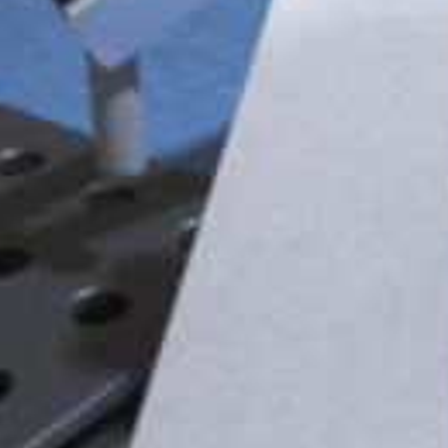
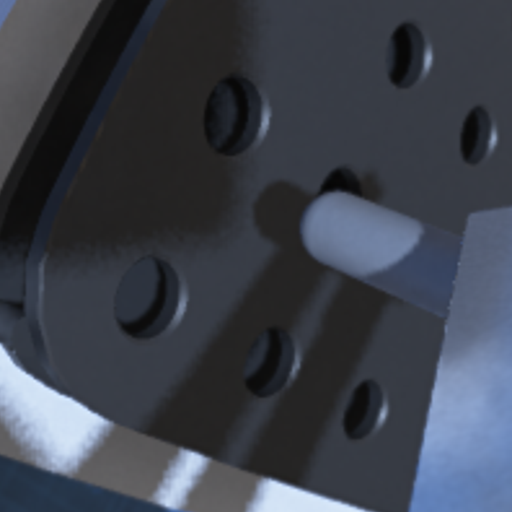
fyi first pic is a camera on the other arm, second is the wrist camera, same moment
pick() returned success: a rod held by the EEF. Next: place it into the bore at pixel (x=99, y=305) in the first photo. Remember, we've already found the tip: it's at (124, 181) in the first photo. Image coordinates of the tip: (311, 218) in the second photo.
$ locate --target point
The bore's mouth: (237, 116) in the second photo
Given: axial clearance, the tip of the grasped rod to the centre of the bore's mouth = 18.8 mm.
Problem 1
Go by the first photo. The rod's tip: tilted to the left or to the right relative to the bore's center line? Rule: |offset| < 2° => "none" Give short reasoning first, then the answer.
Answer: Tip at (124, 181)
10 mm back along its center line: (118, 125)
If it were straight, that would be at (114, 128)
The difference has a component of 4.7 px to the right
At about 6.18 px/mm, that's 4.7 / 6.18 = 0.8 mm
Its rear end leans asin(0.8 / 10) = 5° that way, so its tip points to the left
=> Left

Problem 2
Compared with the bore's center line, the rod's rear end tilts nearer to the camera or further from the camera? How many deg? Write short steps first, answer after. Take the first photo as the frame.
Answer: If it were straight, the rod would be seen about 61° from end-on
It's seen about 67° from end-on
Its rear end leans 67 - 61 = 6° further from the camera, so its tip points nearer to the camera
=> Further, 6°

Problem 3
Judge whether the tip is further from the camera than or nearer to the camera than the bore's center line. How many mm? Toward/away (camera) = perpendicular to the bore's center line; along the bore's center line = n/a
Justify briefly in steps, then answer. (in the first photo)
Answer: The first photo: tip at (124, 181), bore at (99, 305)
The second photo: tip at (311, 218), bore at (237, 116)
Let g be the gap along the axis, d the offset away from the first photo's camera, and s the offset to the right in the first photo
s ≈ 8.1 mm
In the first photo it looks 19.4 mm out along the axis: 0.83 g + 0.56 d - 0.01 s = 19.4
In the second photo it looks 10.0 mm across the axis (down is positive): 0.87 d + 0.49 s = 10.0
Solving: g = 18.8 mm, d = 6.9 mm
=> Further, 6.9 mm
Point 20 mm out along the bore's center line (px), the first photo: (78, 204)
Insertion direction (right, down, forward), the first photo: [0.06, 0.85, 0.52]
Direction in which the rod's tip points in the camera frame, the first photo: [0.01, 0.91, 0.42]
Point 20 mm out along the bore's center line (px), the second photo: (353, 134)
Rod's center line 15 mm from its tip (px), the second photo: (411, 260)
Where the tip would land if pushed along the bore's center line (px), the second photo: (204, 192)
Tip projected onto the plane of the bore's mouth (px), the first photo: (142, 273)
